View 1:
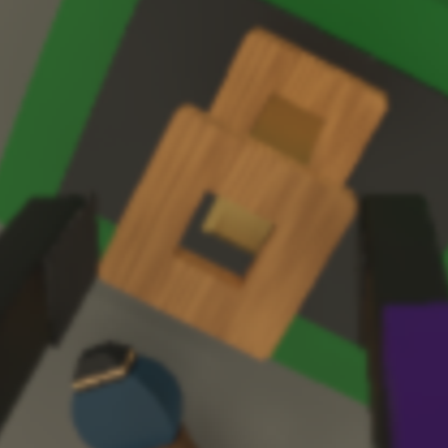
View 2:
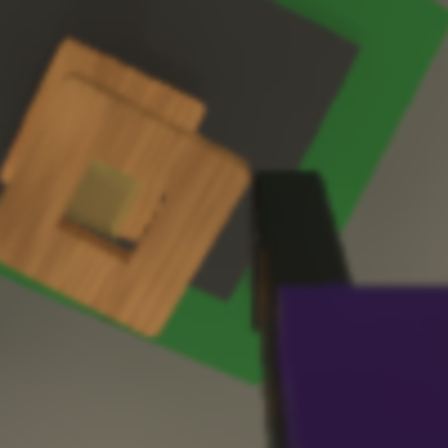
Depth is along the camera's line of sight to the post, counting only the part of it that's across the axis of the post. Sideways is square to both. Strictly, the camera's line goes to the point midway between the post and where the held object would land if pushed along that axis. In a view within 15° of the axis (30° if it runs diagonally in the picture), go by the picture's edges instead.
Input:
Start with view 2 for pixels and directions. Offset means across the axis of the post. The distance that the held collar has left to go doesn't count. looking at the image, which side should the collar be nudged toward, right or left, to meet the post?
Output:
left
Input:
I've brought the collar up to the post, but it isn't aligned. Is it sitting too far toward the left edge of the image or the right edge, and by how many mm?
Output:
The right edge, 2 mm
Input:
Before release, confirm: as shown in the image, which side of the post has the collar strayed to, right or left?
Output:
Right
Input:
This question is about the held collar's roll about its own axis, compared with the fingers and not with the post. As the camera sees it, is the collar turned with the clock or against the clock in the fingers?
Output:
with
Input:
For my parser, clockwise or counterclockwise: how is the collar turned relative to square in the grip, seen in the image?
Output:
clockwise
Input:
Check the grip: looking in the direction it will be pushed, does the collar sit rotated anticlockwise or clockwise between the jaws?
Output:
It sits rotated clockwise between the jaws.
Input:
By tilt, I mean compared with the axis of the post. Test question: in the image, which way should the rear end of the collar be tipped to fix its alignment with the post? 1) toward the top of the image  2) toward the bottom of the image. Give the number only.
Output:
1
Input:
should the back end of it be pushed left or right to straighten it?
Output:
right
